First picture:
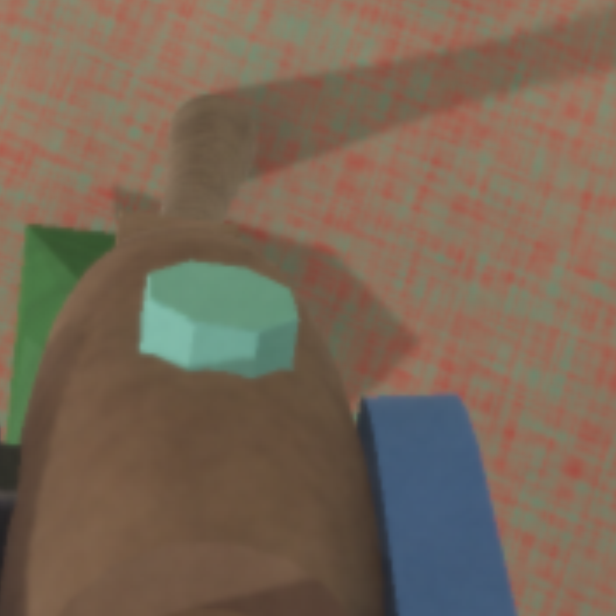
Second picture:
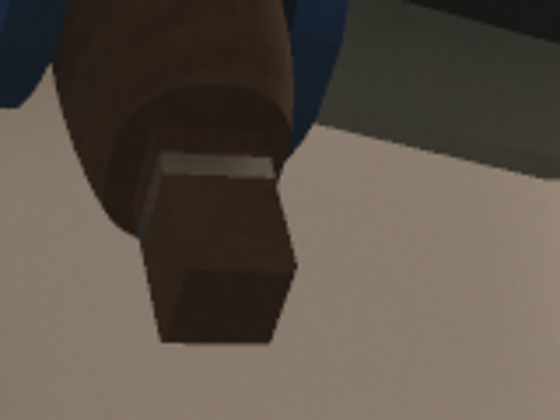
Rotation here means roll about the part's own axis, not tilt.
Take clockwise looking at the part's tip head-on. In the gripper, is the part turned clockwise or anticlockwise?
Anticlockwise
